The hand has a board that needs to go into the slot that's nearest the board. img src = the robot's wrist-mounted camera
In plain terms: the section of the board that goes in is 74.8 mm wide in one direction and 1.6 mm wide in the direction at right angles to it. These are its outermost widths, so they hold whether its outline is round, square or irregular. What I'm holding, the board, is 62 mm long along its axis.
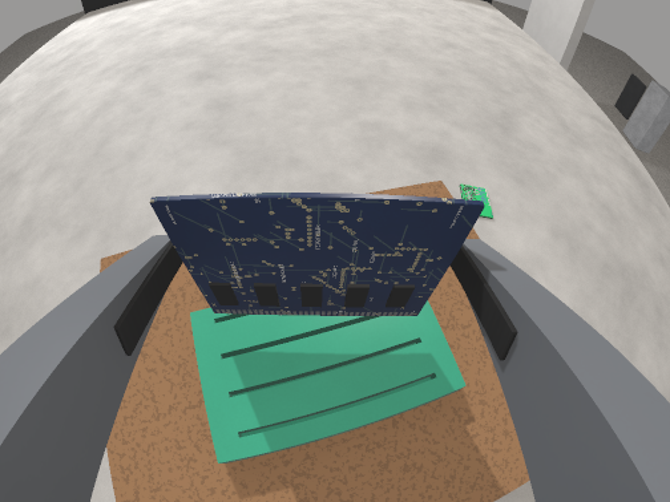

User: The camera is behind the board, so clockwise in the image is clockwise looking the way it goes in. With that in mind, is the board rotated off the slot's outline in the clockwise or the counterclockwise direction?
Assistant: It's rotated off in the clockwise direction.

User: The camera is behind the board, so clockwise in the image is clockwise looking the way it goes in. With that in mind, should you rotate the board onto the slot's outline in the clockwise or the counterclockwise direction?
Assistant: Rotate it in the counterclockwise direction.

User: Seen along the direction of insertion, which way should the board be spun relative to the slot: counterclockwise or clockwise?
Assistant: It should be spun counterclockwise.

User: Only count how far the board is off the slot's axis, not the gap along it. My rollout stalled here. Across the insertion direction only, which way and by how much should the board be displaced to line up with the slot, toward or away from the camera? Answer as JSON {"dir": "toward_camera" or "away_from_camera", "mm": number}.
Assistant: {"dir": "toward_camera", "mm": 3}

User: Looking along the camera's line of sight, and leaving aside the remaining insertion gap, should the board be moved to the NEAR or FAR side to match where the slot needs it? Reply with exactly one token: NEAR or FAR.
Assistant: NEAR

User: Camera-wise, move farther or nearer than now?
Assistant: Nearer
